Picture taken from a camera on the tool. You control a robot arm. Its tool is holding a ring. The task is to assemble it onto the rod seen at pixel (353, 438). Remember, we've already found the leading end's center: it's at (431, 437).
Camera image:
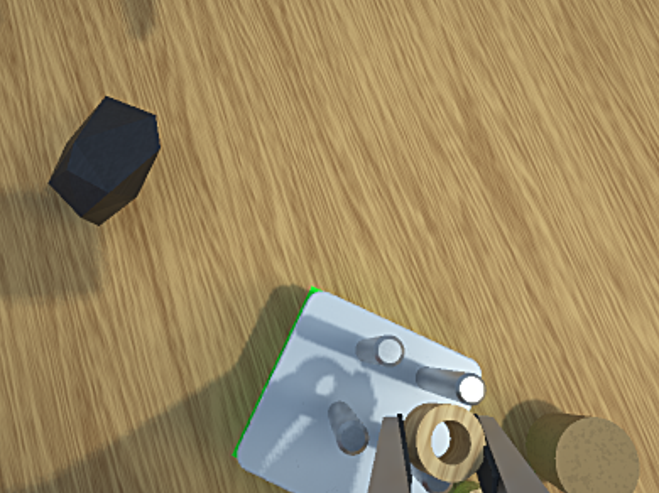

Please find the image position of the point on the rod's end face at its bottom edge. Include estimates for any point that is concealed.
(353, 451)
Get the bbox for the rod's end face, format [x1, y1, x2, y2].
[340, 425, 365, 451]
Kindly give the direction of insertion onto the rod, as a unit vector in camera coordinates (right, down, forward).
[-0.07, 0.23, 0.97]
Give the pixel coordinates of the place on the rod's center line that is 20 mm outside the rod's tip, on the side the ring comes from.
(361, 453)
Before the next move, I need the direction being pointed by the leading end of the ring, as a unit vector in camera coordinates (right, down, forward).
[-0.18, 0.30, 0.94]
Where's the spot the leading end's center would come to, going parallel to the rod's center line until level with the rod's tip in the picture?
(429, 435)
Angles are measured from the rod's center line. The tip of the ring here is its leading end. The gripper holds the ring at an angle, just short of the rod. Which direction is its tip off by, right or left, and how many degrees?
Left, 6 degrees
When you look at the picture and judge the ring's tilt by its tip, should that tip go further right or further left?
The tip should go further right.
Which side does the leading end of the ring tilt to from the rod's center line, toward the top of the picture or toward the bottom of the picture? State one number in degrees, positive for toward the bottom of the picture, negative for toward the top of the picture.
4
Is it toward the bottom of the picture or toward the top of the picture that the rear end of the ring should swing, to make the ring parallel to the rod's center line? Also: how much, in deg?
4° down
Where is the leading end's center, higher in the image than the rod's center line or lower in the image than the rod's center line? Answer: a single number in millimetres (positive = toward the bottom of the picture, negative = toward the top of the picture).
-0.5
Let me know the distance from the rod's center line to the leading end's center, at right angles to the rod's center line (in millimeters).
19.9
